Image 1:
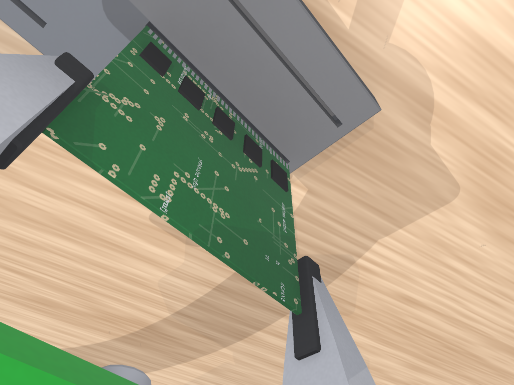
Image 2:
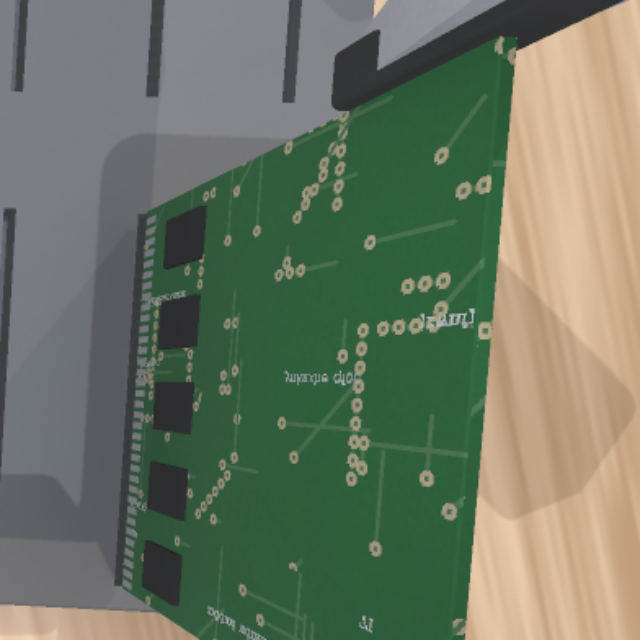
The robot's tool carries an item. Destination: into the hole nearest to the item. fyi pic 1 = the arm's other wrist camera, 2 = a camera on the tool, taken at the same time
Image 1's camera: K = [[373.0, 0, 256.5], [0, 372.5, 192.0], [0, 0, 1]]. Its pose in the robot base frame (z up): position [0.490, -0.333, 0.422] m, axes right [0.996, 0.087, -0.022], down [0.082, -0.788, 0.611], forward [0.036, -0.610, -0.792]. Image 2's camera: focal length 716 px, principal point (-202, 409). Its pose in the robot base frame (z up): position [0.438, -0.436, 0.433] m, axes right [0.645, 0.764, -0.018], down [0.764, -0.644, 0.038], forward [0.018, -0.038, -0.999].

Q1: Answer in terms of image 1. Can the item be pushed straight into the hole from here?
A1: Yes. It's lined up and straight, so push it straight in.
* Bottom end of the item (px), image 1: (224, 104)
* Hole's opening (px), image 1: (225, 101)
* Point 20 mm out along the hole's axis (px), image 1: (220, 127)
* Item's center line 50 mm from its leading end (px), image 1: (207, 187)
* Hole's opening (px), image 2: (132, 402)
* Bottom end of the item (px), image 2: (138, 402)
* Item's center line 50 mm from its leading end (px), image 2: (329, 415)
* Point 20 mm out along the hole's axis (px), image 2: (186, 405)
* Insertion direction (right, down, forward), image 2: [0.02, -0.04, 1.00]
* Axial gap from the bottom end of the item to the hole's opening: 3 mm
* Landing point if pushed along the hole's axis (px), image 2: (131, 401)
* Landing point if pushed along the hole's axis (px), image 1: (225, 101)
